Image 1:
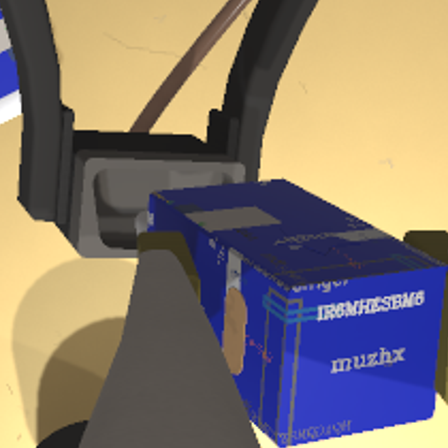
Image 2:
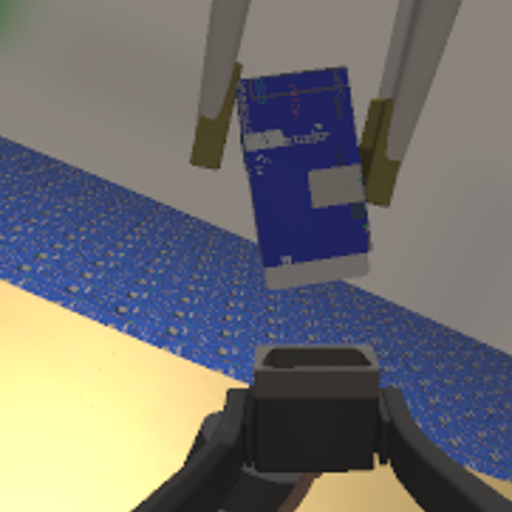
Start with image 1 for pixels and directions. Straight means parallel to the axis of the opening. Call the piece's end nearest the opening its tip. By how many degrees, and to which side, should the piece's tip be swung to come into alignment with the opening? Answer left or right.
8 degrees, right

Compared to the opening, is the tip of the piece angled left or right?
Left.

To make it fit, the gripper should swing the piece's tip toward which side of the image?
Right

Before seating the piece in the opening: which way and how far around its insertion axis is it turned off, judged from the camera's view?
counterclockwise 5°

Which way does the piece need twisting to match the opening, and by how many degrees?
Clockwise, 5°

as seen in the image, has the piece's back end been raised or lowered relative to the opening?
it's been lowered.

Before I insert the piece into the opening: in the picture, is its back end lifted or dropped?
Dropped
